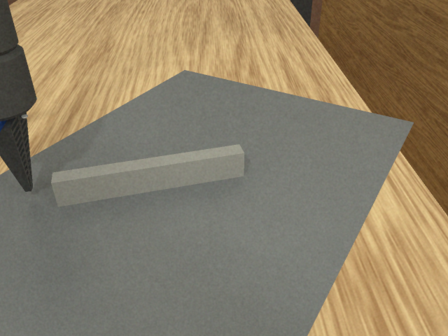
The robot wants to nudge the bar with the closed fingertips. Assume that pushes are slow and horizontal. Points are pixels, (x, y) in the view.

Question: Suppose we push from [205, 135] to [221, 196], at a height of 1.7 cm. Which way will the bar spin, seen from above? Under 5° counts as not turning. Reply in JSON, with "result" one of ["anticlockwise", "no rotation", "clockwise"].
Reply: {"result": "clockwise"}
